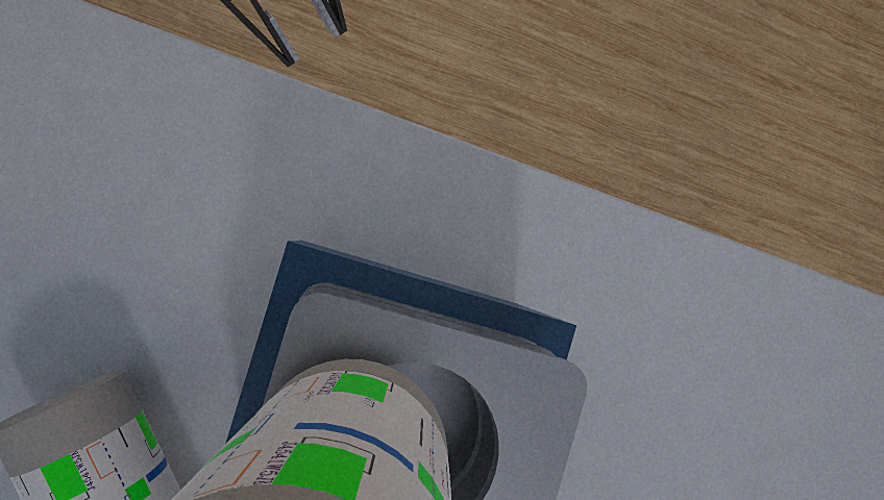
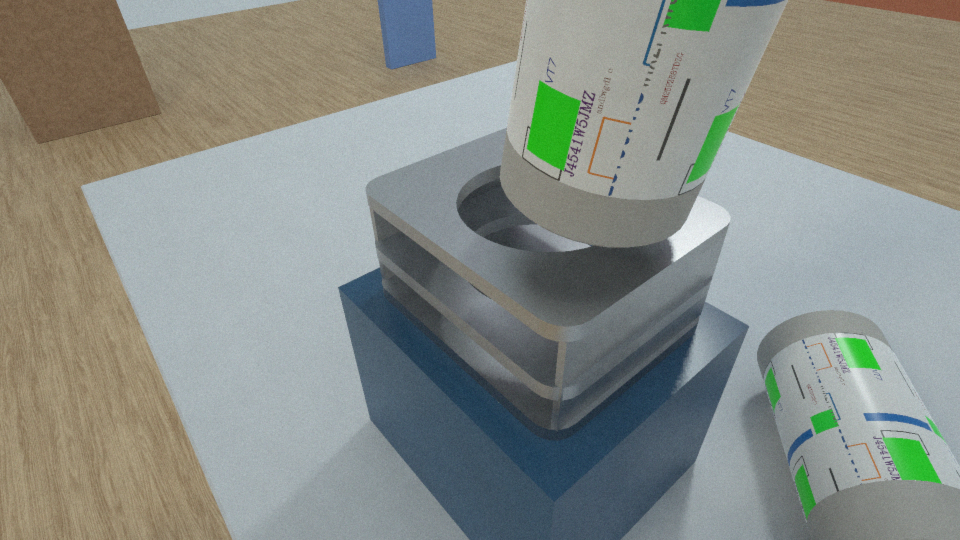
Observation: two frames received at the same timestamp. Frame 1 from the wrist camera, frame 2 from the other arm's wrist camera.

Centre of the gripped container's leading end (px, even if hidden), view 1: (351,452)
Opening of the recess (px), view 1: (410,453)
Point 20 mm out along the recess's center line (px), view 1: (417,474)
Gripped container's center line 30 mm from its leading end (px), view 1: (337,490)
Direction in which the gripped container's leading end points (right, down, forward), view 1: [-0.02, -0.02, 1.00]
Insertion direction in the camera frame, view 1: [-0.17, -0.02, 0.99]
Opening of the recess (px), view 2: (543,200)
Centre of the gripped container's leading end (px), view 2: (592,190)
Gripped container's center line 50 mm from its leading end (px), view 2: (635,43)
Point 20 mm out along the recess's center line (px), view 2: (545,153)
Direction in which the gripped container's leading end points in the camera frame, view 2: [-0.11, 0.73, 0.68]
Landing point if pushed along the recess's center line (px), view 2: (587,224)
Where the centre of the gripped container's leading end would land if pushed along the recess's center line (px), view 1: (350,439)
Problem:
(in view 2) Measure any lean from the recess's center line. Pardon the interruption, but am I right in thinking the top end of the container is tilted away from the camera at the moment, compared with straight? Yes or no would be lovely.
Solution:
No
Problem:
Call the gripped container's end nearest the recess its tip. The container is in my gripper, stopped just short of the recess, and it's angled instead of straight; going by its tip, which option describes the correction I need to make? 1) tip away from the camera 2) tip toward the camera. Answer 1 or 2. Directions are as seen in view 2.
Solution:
2
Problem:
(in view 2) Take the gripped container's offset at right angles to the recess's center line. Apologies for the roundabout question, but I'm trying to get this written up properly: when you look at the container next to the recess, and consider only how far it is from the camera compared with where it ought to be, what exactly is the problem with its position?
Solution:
It's too close to the camera
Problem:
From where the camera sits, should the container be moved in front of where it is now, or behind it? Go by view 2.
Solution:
behind
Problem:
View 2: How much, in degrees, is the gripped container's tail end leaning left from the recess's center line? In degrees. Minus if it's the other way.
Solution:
-8
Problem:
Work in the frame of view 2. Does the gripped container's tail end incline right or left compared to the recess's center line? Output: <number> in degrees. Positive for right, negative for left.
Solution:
8
